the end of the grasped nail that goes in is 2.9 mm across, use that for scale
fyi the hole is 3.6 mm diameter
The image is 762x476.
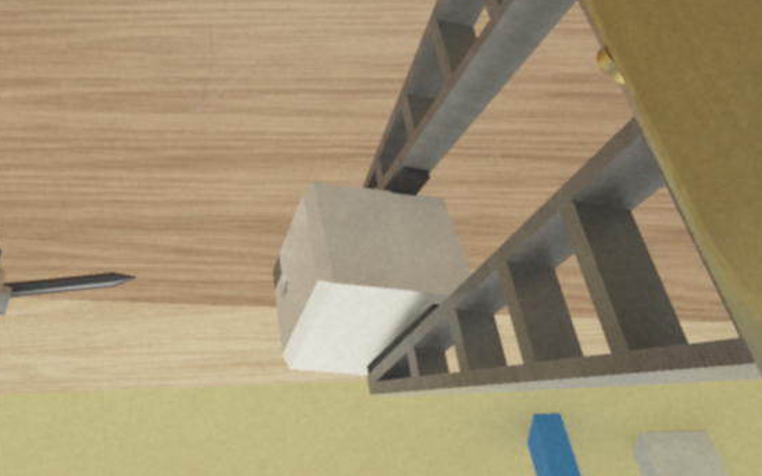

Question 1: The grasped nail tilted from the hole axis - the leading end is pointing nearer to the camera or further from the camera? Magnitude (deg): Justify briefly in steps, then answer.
If it were straight, the grasped nail would be seen about 86° from end-on
It's seen about 100° from end-on
Its tail end leans 100 - 86 = 14° further from the camera, so its leading end points nearer to the camera
So: Nearer, 14 degrees
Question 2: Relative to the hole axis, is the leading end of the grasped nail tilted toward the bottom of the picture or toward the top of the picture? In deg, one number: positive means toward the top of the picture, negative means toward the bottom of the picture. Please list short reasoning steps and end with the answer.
Leading end at [136, 277]
20 mm back along its center line: [35, 287]
If it were straight, that would be at [31, 267]
The difference has a component of 20.2 px toward the bottom of the picture
At about 5.24 px/mm, that's 20.2 / 5.24 = 3.9 mm
Its tail end leans asin(3.9 / 20) = 11° that way, so its leading end points toward the top of the picture
So: 11
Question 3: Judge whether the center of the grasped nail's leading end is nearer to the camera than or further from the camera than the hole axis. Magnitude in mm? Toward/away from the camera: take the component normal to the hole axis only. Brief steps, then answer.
Leading end at [136, 277], hole at [284, 286]
Gap along the axis ≈ 29.0 mm
Pushed straight in, it lands at [280, 291]
Its miss has a component of 3.0 px further from the camera
Scale that way ≈ 1.36 px/mm
Offset = 3.0 / 1.36 = 2.2 mm
So: Further, 2.2 mm
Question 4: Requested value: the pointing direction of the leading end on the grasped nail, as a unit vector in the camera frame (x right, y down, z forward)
[0.99, -0.11, -0.06]
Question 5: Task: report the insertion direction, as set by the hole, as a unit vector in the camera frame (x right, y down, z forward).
[0.98, 0.11, 0.15]
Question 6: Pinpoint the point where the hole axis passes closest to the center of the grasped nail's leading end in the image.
[137, 272]
